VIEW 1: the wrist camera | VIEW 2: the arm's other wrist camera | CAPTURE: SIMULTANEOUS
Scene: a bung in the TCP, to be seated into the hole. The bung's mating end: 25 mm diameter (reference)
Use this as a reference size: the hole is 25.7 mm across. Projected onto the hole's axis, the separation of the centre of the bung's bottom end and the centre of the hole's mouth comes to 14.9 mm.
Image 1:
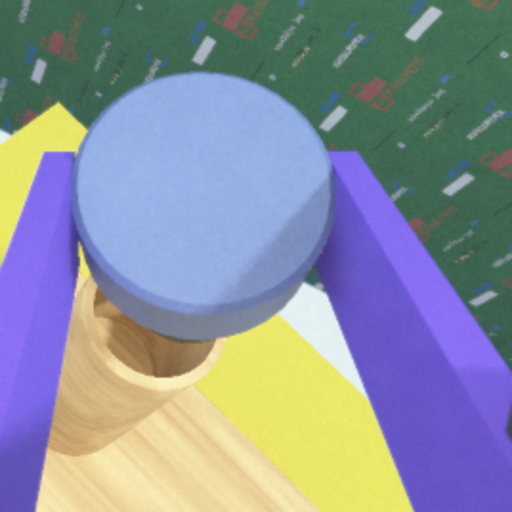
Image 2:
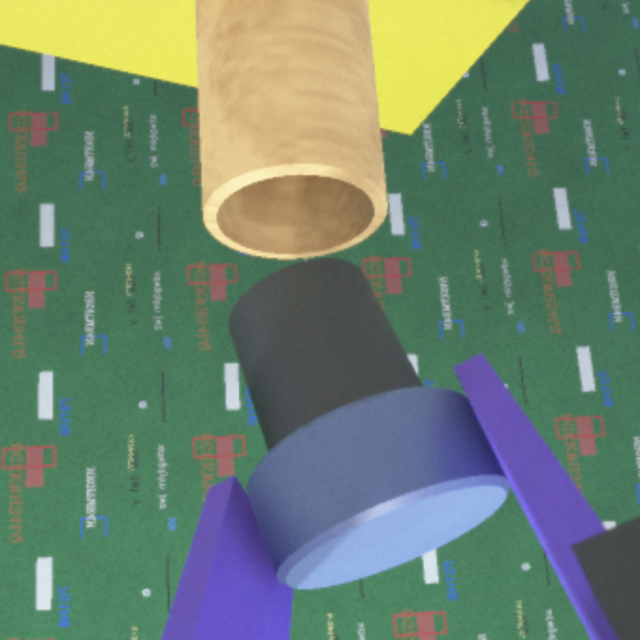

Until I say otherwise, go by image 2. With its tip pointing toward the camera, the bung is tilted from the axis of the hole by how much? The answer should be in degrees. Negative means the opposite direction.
-11
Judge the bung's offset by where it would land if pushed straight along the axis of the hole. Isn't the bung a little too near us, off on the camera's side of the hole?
No
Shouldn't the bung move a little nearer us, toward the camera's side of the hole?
Yes
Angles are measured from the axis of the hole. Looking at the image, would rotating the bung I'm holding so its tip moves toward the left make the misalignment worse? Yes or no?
Yes
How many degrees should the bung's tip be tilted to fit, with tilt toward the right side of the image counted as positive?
16°
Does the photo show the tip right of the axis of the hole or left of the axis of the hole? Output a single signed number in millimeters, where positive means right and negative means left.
-0.5
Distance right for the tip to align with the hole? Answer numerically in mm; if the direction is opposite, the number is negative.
0.5
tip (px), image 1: (189,278)
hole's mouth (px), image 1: (157,311)
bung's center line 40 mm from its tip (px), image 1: (203,184)
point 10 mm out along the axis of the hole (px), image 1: (175,293)
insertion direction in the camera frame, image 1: [-0.33, 0.48, 0.81]
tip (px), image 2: (298,307)
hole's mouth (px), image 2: (295,218)
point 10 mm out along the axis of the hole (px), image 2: (299,275)
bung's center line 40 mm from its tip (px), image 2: (394,534)
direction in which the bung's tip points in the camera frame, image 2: [-0.35, -0.86, 0.37]
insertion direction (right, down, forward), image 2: [-0.07, -0.98, 0.21]
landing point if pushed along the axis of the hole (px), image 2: (293,222)
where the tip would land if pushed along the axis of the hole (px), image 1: (161,307)
